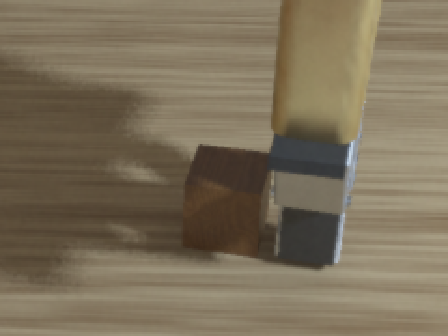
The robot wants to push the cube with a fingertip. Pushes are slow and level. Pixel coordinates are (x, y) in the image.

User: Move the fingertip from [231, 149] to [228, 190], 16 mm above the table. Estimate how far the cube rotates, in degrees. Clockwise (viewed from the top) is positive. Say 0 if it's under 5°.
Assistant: 0
